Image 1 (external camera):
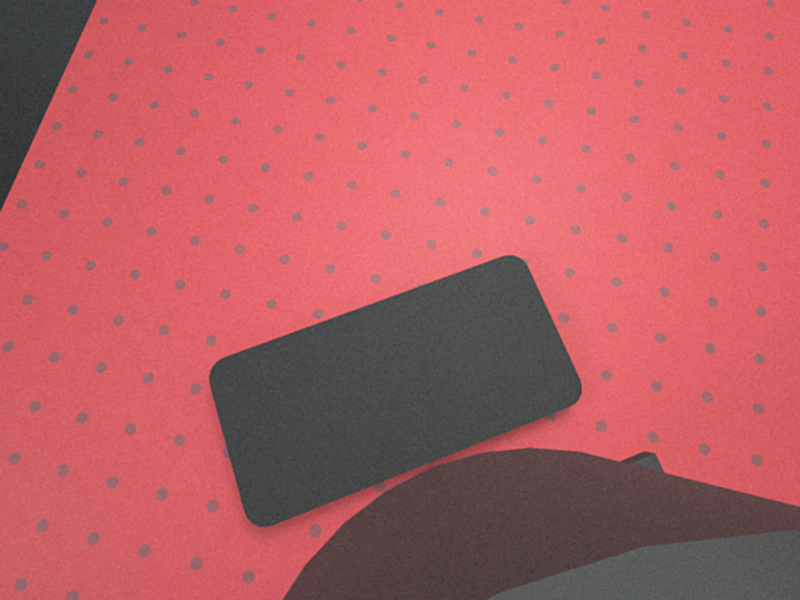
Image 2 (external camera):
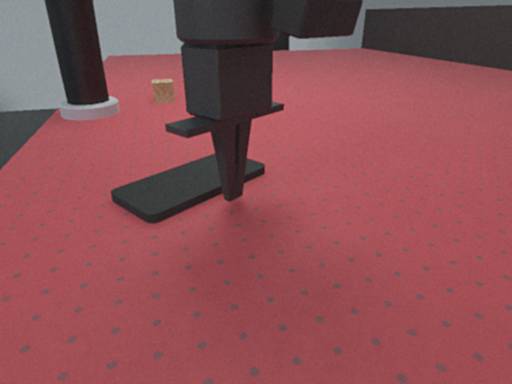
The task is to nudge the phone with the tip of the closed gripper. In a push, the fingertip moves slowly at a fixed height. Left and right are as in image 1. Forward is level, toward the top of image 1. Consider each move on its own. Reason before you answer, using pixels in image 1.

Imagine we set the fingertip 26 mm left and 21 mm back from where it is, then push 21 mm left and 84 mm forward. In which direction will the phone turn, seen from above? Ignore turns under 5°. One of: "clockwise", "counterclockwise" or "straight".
Center of mass: [395, 382]
Path: [373, 575] to [325, 350]
Looking along the push, its line passes 25 mm left of the center of mass.
Pushing on the left turns it clockwise.
Answer: clockwise

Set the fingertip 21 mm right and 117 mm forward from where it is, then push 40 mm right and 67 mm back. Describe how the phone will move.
Center of mass: [395, 382]
Path: [484, 227] to [588, 381]
Looking along the push, its line passes 68 mm left of the center of mass.
Pushing on the left turns it clockwise.
Answer: It slides, and turns clockwise by about 35° (seen from above).

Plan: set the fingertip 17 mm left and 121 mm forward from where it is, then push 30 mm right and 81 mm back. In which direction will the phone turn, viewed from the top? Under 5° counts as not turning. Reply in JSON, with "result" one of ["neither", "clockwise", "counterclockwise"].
Center of mass: [395, 382]
Path: [397, 219] to [472, 405]
Looking along the push, its line passes 26 mm left of the center of mass.
Pushing on the left turns it clockwise.
Answer: {"result": "clockwise"}

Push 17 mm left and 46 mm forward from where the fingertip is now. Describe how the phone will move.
Center of mass: [395, 382]
Path: [442, 514] to [397, 392]
Looking along the push, its line passes 1 mm left of the center of mass.
That leaves almost no lever to turn it.
Answer: It slides along with almost no turn.

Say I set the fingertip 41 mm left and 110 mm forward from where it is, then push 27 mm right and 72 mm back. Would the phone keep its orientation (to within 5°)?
Center of mass: [395, 382]
Path: [344, 244] to [406, 413]
The line of the push goes through the center of mass.
That leaves almost no lever to turn it.
Answer: Yes

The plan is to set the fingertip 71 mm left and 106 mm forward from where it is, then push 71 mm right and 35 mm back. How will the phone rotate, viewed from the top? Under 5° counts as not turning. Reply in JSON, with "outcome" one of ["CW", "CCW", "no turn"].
Center of mass: [395, 382]
Path: [274, 252] to [438, 331]
Looking along the push, its line passes 27 mm left of the center of mass.
Pushing on the left turns it clockwise.
Answer: {"outcome": "CW"}
